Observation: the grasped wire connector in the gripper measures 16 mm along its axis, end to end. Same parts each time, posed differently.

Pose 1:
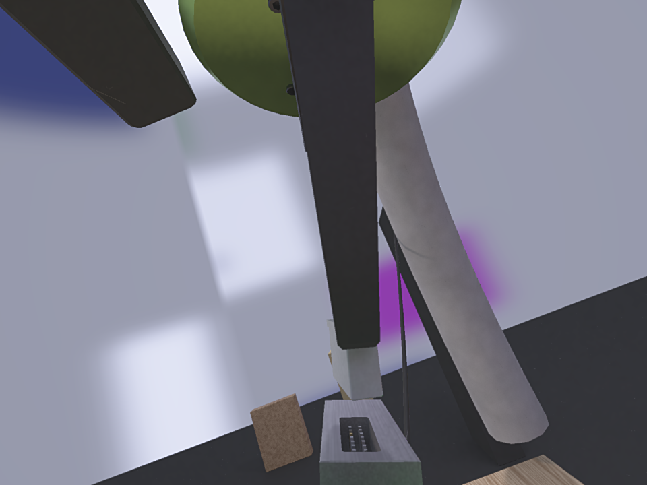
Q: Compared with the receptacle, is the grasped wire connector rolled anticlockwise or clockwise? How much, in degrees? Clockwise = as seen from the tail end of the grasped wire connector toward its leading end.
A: Anticlockwise, 10 deg
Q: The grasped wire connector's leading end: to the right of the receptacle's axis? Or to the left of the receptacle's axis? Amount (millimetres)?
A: Left, 0.1 mm

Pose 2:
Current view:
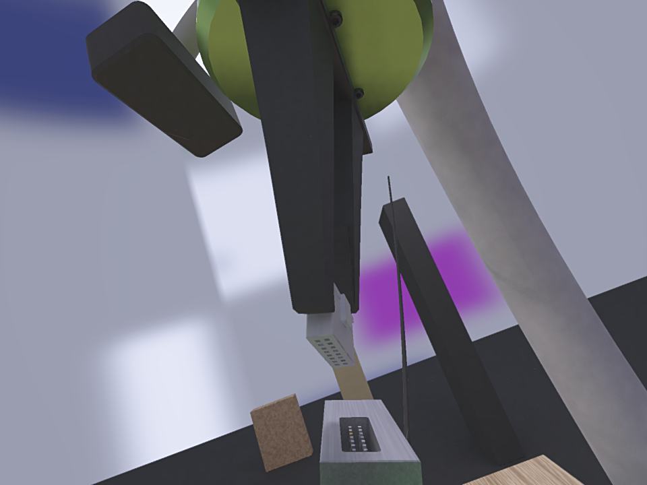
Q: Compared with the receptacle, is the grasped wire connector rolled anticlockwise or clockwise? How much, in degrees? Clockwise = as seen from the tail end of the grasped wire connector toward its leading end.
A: Clockwise, 17 deg
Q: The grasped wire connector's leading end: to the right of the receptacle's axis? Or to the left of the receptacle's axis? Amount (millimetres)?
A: Left, 5.7 mm

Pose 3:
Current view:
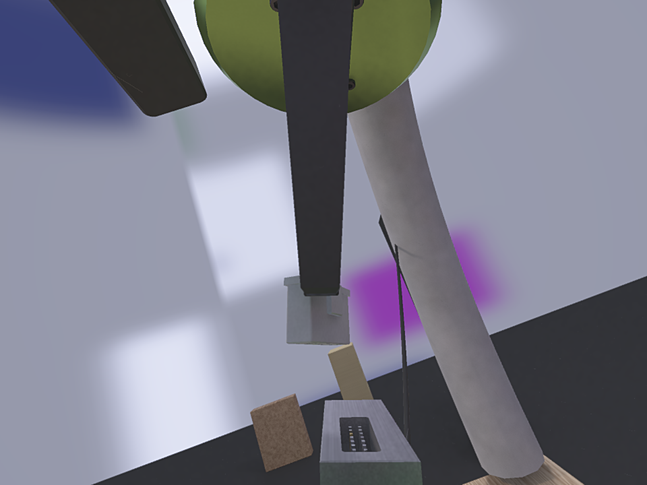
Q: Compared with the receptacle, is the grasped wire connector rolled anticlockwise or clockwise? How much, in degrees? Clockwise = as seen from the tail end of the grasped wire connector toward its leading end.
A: Clockwise, 27 deg
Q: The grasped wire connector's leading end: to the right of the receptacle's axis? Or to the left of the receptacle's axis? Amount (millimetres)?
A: Left, 8.5 mm

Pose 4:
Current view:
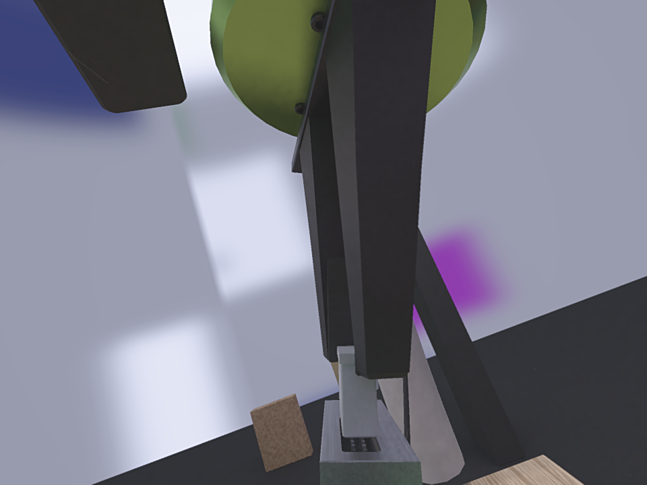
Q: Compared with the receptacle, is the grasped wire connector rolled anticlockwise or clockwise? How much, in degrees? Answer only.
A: 0 deg
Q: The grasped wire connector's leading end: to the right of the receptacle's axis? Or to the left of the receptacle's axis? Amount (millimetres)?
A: 0.0 mm

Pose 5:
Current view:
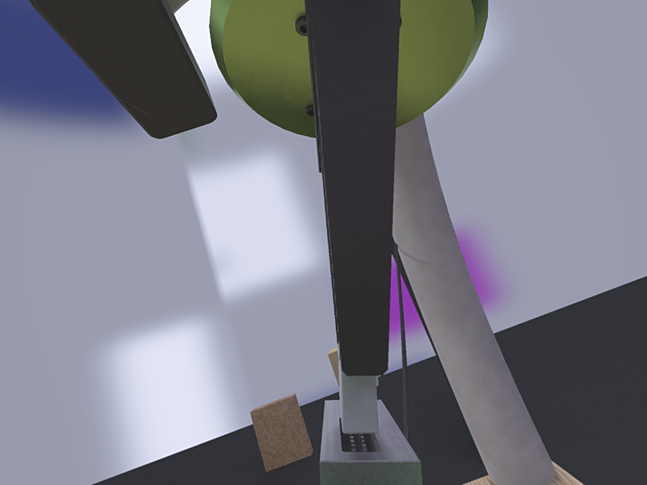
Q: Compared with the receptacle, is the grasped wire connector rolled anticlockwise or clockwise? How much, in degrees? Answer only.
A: 0 deg
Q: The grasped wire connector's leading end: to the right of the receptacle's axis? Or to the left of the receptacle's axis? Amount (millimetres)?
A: 0.0 mm

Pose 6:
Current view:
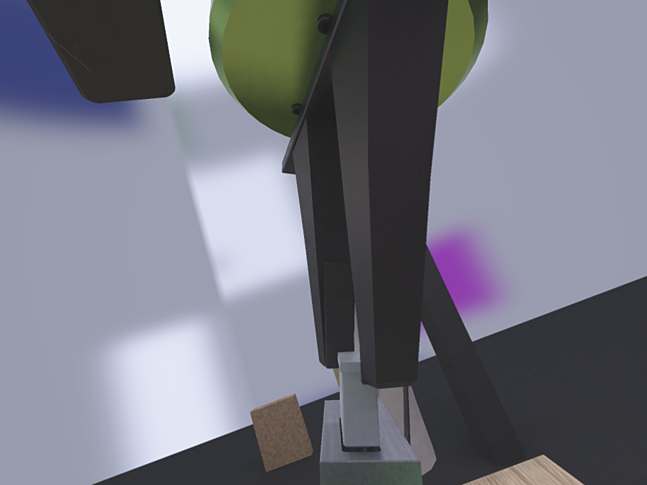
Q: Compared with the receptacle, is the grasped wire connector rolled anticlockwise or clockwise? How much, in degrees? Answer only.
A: 0 deg
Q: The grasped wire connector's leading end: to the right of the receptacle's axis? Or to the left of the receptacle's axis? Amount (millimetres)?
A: Right, 0.1 mm

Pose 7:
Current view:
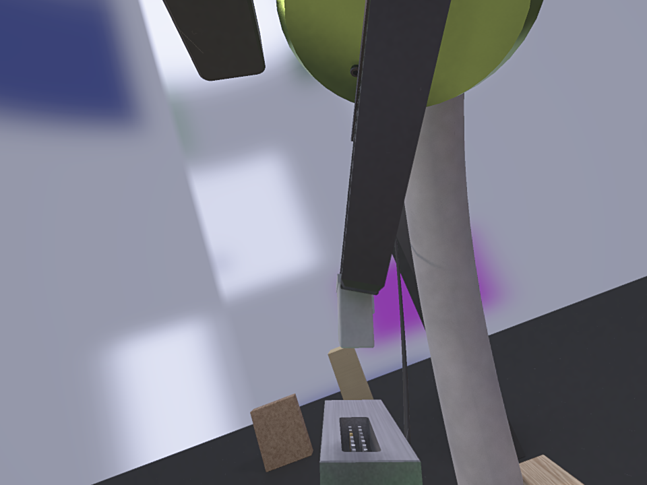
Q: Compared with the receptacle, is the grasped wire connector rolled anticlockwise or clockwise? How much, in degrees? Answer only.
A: 0 deg
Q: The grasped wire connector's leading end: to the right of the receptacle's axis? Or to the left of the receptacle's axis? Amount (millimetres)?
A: Right, 0.1 mm

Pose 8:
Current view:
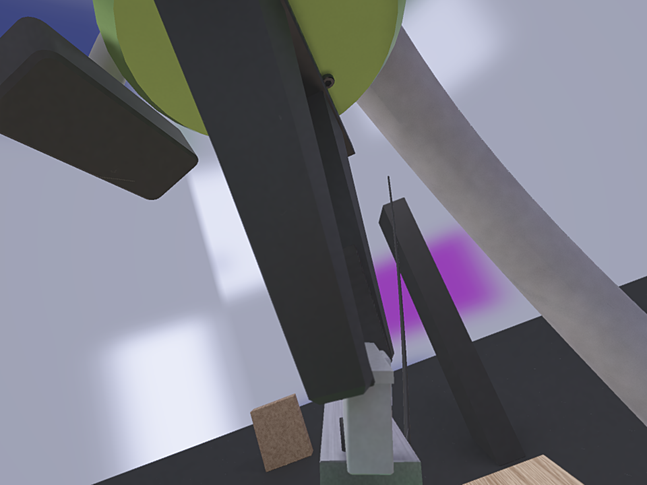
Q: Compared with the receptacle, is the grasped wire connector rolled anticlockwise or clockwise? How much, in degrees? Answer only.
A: 0 deg
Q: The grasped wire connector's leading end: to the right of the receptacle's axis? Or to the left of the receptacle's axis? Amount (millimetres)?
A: Right, 1.4 mm
